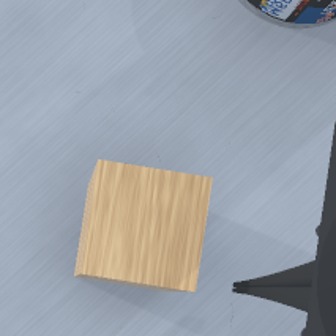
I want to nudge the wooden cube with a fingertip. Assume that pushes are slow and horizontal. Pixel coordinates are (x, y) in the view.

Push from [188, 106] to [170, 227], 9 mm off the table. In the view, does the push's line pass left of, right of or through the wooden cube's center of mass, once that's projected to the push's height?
Right of it

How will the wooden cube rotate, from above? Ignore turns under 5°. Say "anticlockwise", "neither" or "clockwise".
clockwise
